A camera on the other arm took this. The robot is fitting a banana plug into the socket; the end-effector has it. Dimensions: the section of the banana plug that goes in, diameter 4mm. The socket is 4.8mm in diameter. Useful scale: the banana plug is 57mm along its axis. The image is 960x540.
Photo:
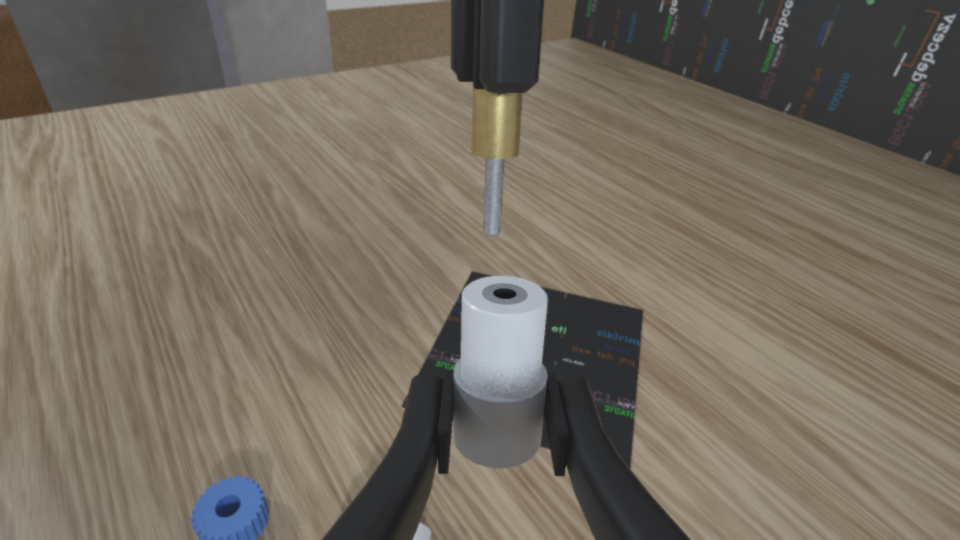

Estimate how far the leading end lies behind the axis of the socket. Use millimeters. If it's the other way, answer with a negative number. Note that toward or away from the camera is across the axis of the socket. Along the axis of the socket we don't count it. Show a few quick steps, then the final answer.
Leading end at (491, 233), socket at (504, 293)
Gap along the axis ≈ 6.6 mm
Pushed straight in, it lands at (490, 261)
Its miss has a component of 31.8 px away from the viewer
Scale that way ≈ 2.03 px/mm
Offset = 31.8 / 2.03 = 15.7 mm
Answer: 15.7
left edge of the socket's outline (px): (492, 293)
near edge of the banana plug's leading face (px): (491, 236)
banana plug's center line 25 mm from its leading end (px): (496, 118)
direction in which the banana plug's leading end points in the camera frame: [-0.03, 0.90, 0.43]
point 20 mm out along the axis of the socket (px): (510, 198)
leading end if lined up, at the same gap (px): (506, 263)
